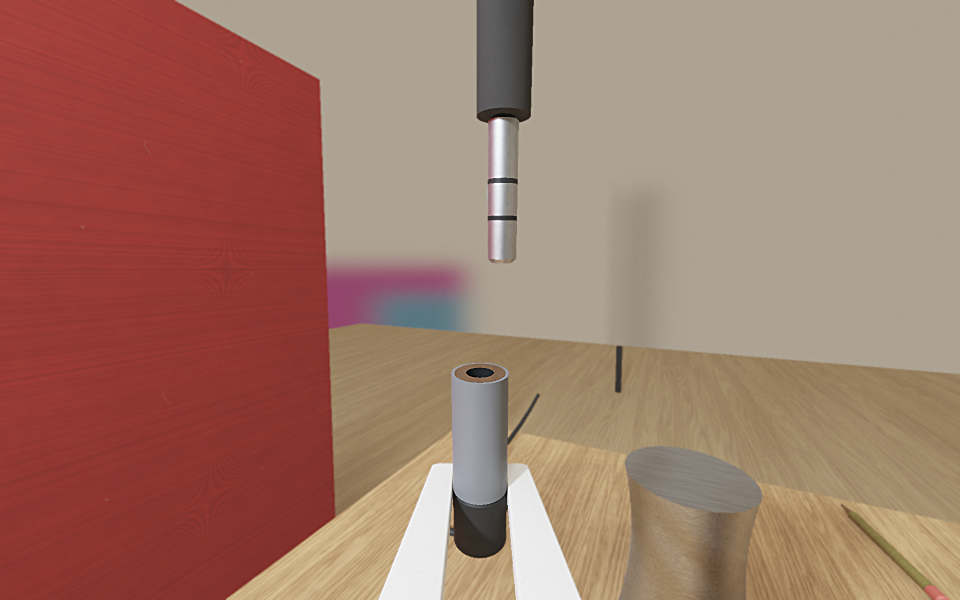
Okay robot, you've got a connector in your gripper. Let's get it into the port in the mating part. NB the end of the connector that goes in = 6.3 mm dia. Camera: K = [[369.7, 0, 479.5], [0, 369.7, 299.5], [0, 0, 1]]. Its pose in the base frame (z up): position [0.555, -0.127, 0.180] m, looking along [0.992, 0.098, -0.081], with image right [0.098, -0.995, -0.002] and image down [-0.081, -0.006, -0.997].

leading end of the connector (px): (501, 262)
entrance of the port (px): (479, 372)
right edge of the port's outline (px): (493, 372)
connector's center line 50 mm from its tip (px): (504, 7)
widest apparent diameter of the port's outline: 28 px
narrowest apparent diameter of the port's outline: 10 px
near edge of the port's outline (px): (479, 377)
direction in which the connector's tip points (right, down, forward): [0.00, 0.98, 0.18]
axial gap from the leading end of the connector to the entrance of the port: 27.4 mm
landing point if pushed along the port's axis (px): (500, 380)
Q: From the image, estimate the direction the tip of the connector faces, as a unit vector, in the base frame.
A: [0.10, 0.01, -1.00]
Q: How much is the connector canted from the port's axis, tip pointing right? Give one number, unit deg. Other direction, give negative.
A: -0.1
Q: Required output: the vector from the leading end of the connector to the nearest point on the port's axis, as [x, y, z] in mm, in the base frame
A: [4.4, 5.2, 0.5]
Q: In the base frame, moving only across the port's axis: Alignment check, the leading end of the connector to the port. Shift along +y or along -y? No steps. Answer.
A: +y
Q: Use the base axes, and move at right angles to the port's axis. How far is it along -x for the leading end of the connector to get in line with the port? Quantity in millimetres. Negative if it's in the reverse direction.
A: -4.4
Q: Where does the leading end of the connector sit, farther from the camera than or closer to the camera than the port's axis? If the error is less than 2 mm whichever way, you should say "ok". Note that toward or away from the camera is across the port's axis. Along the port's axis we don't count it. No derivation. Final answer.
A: closer
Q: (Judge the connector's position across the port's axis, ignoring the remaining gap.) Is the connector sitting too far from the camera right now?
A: No
